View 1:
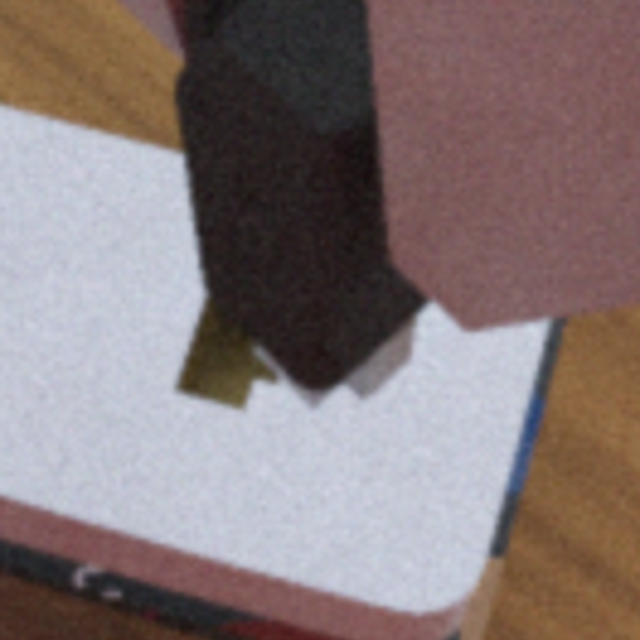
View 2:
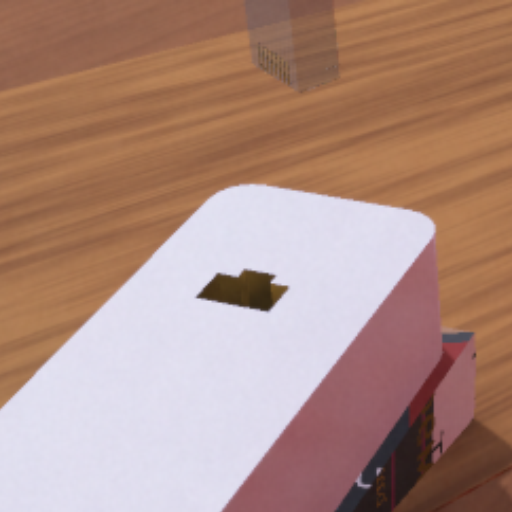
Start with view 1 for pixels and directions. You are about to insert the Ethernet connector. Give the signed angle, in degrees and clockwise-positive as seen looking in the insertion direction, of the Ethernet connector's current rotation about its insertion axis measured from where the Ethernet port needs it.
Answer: +30.2°
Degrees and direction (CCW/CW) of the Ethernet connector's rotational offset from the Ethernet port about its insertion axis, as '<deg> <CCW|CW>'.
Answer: 30.2 CW
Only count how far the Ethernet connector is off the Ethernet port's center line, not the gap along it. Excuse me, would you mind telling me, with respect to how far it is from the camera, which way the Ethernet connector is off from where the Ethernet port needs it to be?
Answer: Too near the camera
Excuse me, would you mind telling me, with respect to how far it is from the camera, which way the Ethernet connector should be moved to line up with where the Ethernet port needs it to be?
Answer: Farther from the camera
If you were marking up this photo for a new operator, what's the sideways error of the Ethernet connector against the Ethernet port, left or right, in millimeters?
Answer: Right, 9 mm
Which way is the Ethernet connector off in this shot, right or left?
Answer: It's off to the right.
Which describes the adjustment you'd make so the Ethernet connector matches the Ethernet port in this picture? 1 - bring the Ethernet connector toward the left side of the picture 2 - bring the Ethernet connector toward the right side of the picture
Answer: 1
